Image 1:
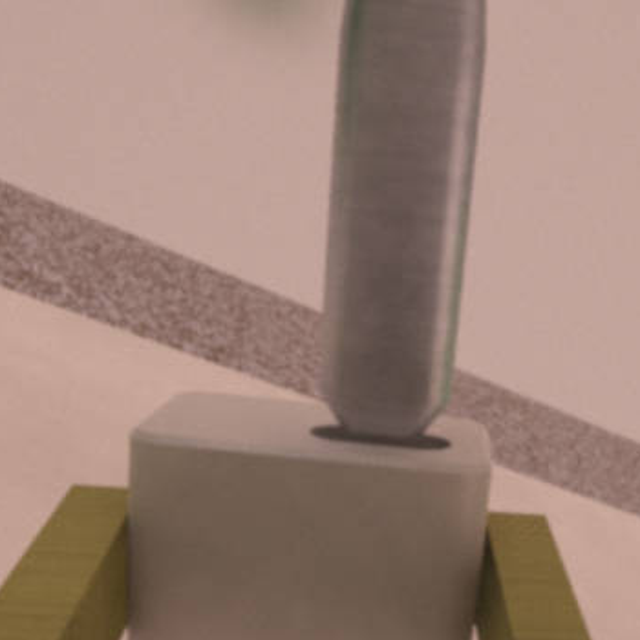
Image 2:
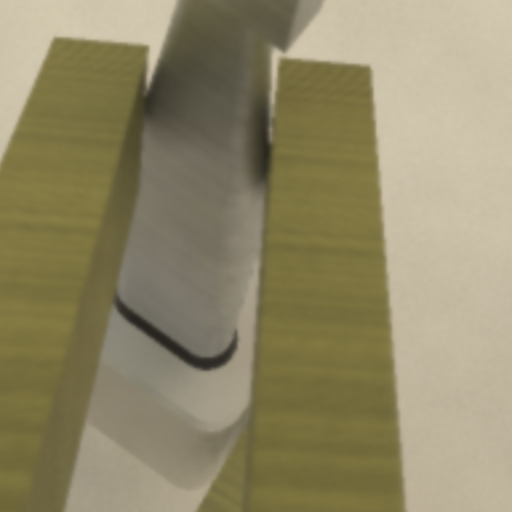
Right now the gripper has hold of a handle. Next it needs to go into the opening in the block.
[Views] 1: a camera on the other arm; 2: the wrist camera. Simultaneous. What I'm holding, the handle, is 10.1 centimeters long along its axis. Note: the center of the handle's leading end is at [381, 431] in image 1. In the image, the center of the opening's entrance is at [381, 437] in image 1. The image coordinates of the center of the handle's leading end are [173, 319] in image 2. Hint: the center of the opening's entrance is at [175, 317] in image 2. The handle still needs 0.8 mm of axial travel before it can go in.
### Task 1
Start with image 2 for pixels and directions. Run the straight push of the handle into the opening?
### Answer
Yes. It's lined up and straight, so guide it straight in.
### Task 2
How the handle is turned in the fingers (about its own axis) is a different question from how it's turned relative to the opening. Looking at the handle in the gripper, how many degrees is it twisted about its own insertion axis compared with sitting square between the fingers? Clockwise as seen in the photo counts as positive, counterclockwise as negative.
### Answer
31°
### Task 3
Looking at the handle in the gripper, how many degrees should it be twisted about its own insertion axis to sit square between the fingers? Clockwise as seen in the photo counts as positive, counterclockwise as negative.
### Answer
-31°
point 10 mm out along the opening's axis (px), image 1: [389, 343]
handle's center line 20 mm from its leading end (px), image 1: [397, 236]
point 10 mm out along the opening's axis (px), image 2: [180, 290]
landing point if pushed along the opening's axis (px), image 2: [172, 321]
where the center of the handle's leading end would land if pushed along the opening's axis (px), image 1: [380, 438]
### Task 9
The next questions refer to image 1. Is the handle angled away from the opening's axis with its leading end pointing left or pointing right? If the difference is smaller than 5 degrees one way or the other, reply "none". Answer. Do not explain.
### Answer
none
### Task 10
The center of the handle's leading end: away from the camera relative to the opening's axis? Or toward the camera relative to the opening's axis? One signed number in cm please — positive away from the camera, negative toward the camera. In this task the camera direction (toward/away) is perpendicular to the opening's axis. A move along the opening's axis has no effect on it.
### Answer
-0.1
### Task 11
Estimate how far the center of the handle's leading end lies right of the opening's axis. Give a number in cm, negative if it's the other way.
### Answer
0.0
